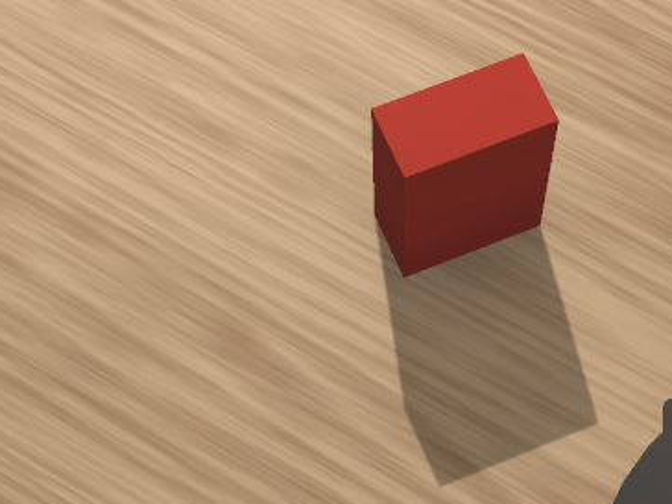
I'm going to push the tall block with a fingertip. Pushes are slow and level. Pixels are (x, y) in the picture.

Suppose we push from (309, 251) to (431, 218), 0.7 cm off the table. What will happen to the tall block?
It slides along with almost no turn.
